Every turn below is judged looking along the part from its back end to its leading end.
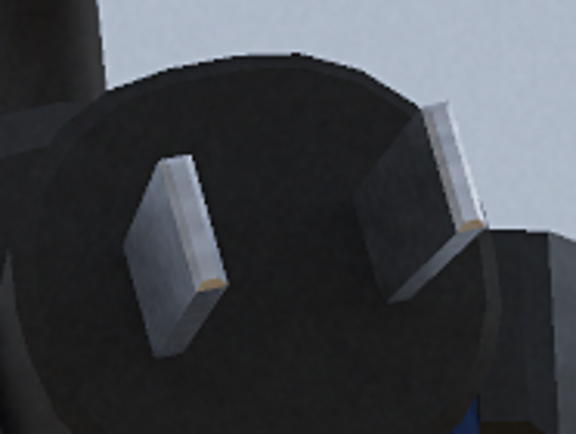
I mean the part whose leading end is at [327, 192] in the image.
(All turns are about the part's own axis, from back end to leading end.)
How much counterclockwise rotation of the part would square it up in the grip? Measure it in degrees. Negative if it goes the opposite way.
+13
